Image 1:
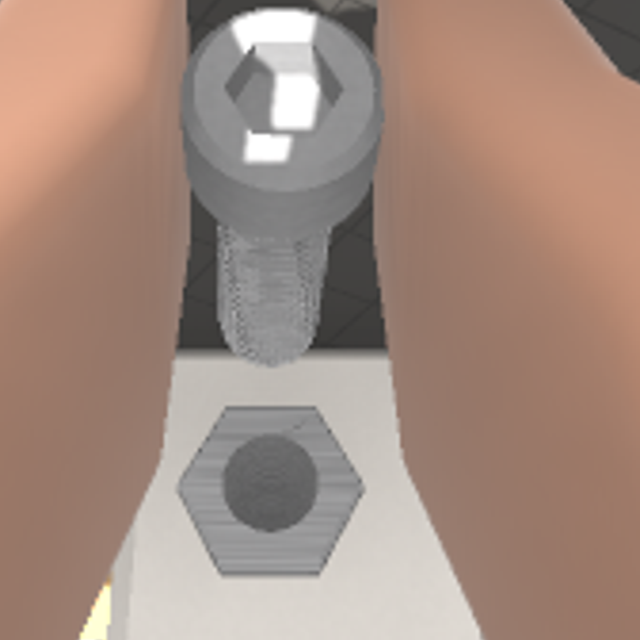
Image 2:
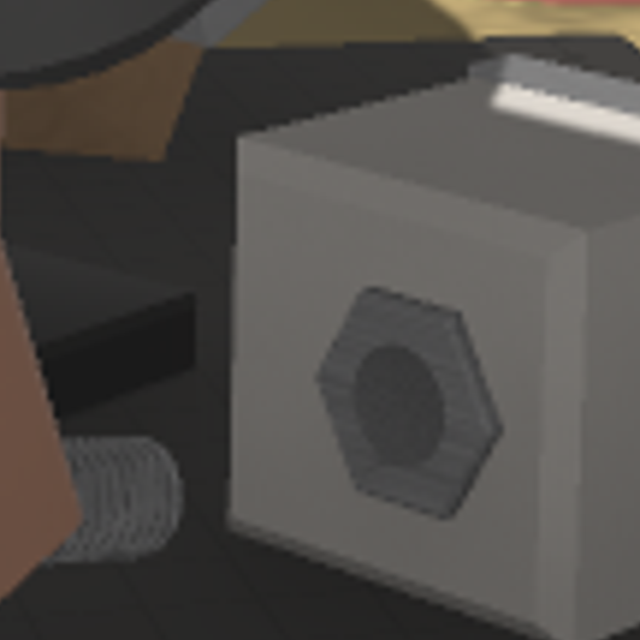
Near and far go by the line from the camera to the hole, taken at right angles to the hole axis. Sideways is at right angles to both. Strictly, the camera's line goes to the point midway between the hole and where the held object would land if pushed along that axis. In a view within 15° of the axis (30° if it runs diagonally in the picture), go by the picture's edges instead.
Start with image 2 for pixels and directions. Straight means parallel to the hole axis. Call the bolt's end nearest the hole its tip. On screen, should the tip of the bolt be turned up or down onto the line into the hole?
up

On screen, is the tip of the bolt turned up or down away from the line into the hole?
down
